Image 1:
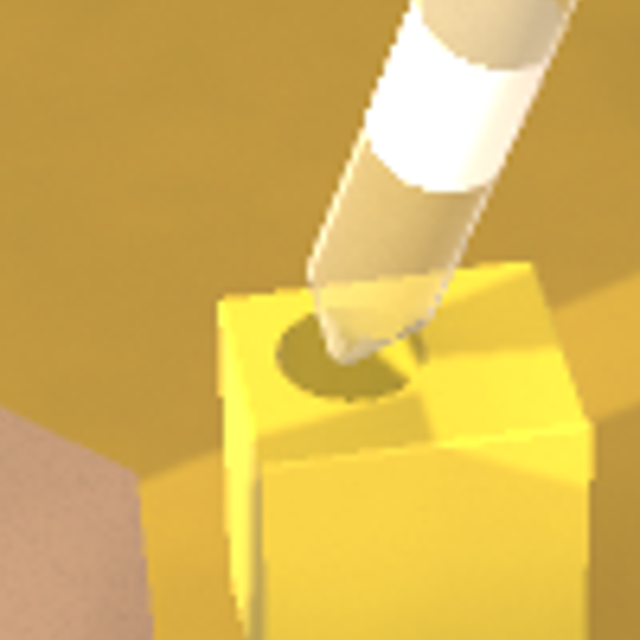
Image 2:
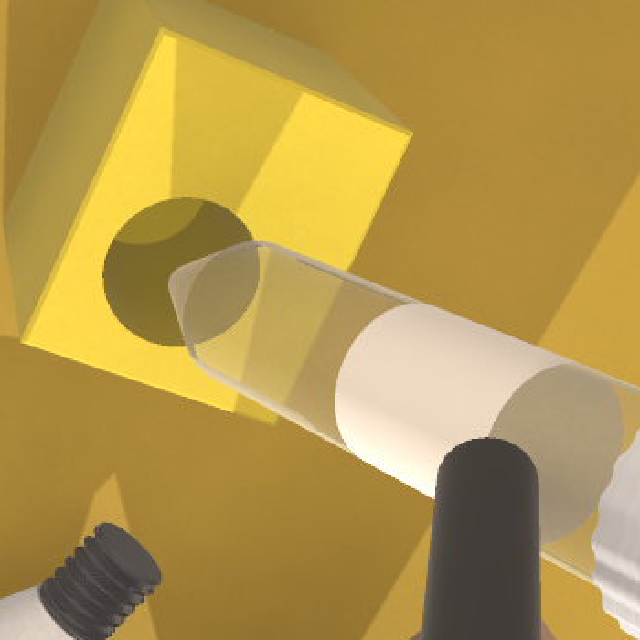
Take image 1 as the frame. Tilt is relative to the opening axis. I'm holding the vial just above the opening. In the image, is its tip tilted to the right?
No
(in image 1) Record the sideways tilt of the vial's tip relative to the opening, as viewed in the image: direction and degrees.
Left, 14.3°
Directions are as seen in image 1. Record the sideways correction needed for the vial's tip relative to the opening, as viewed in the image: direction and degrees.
Right, 14.3°
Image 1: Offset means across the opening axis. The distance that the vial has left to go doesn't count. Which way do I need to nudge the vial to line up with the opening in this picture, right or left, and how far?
Right, 0.8 mm
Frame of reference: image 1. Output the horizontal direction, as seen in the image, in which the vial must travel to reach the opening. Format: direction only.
right
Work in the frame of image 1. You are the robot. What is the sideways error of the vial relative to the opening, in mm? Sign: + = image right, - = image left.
-0.8 mm
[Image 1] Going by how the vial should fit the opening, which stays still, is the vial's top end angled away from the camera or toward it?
The top end is angled 15.4 degrees toward the camera.
